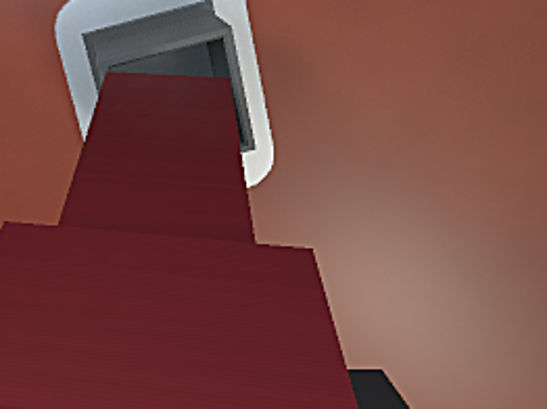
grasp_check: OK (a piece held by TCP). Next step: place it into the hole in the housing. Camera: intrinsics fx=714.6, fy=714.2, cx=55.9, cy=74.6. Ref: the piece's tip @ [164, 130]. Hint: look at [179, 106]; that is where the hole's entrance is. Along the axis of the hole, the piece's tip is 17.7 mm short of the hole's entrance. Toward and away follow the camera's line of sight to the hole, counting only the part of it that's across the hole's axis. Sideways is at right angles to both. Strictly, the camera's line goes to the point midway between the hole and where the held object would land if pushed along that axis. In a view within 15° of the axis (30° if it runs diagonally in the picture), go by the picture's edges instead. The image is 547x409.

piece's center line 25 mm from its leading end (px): [160, 175]
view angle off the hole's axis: 22 degrees
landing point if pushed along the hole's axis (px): [152, 108]
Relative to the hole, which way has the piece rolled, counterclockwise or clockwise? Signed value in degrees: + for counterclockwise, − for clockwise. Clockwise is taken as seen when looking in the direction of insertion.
-15
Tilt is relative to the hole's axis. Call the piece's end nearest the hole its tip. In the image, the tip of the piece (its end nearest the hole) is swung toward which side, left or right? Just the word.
right
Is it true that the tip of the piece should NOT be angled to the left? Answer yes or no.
no
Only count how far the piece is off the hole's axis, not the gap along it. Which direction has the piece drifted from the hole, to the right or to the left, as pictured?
It has drifted to the left.
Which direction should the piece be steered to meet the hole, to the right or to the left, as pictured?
It should be steered to the right.
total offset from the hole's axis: 0.0077 m
